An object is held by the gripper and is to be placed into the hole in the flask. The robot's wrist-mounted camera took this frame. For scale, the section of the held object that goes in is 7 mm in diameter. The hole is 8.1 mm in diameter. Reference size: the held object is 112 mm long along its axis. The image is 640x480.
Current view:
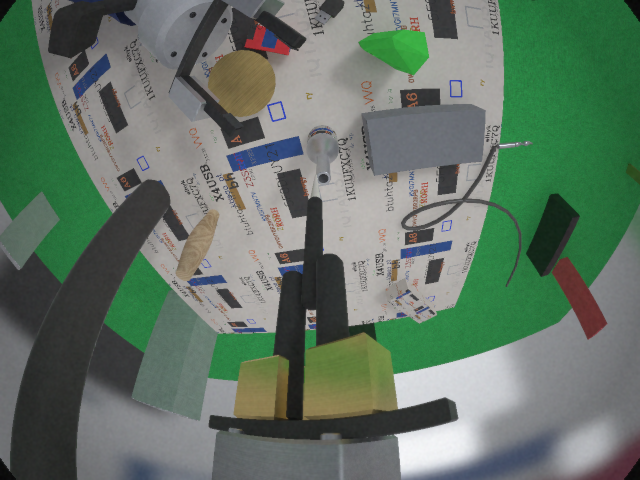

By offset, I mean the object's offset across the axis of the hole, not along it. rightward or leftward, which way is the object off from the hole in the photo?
leftward
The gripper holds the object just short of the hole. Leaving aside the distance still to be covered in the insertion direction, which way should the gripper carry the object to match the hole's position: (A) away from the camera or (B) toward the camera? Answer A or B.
A
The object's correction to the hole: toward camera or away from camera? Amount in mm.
Away from camera, 4.4 mm.
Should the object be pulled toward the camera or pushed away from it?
pushed
